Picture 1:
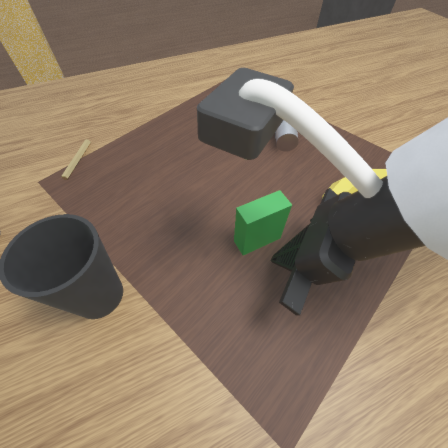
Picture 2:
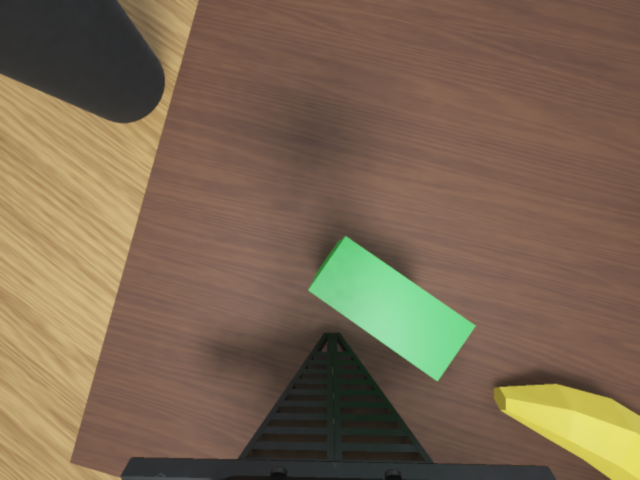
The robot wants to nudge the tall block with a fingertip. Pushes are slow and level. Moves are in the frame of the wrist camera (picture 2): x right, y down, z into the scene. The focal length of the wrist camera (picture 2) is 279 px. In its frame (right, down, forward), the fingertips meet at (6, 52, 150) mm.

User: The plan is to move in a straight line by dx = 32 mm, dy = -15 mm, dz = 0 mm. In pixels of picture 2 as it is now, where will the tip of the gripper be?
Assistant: (391, 308)

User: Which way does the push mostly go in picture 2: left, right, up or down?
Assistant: right

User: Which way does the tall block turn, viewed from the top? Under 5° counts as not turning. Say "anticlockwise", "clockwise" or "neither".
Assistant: anticlockwise

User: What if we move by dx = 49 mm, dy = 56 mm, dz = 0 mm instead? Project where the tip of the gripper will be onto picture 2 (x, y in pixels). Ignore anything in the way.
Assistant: (423, 439)
